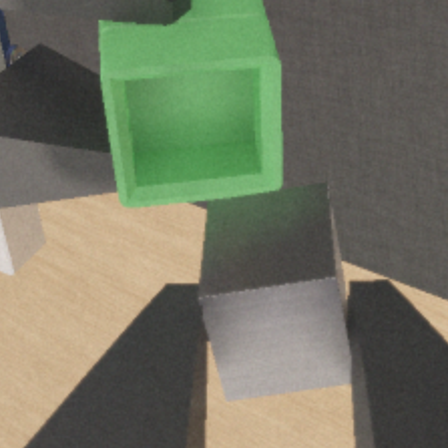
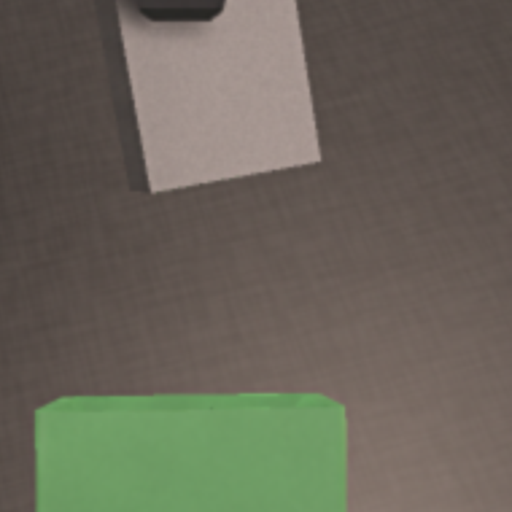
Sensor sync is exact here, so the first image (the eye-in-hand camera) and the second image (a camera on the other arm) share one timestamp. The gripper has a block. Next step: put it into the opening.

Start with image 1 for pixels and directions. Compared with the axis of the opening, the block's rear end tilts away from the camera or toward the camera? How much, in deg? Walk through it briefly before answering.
If it were straight, the block would be seen about 44° from end-on
It's seen about 34° from end-on
Its rear end leans 44 - 34 = 10° toward the camera, so its leading end points away from the camera
Answer: toward, 10°
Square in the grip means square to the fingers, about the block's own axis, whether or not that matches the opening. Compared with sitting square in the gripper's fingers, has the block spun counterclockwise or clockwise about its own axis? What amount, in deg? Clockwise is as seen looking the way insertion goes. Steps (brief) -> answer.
Across its leading end, its midline runs from [220, 250] to [336, 232]
Square in the fingers, that would run from [218, 242] to [336, 240]
So it's rolled about 10° counterclockwise
Answer: counterclockwise, 10°
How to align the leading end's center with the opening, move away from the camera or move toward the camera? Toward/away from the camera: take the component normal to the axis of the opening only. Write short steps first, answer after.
Image 1: leading end at [277, 241], opening at [196, 135]
Image 2: leading end at [220, 177], opening at [190, 401]
Let g be the gap along the axis, d the offset away from image 1's camera, and s the offset to the right in image 1
s ≈ 8.7 mm
In image 1 it looks 16.4 mm out along the axis: 0.6 g + 0.8 d - 0.04 s = 16.4
In image 2 it looks 22.5 mm out along the axis: 1.0 g + 0.01 d + 0.05 s = 22.5
Solving: g = 22.0 mm, d = 4.4 mm
Answer: toward
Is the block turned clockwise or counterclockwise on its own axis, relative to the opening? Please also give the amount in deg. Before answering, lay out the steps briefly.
Across its leading end, its midline runs from [220, 250] to [336, 232]
Matched to the opening, that would run from [219, 242] to [336, 239]
So it's rolled about 9° counterclockwise
Answer: counterclockwise, 9°
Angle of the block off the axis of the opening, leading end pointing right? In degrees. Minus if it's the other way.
7
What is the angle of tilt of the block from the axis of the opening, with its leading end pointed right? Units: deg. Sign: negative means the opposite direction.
7
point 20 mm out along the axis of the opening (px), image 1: [210, 221]
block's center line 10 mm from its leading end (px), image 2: [202, 76]
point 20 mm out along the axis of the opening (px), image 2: [187, 188]
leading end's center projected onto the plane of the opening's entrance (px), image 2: [223, 396]
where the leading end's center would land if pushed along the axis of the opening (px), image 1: [256, 146]
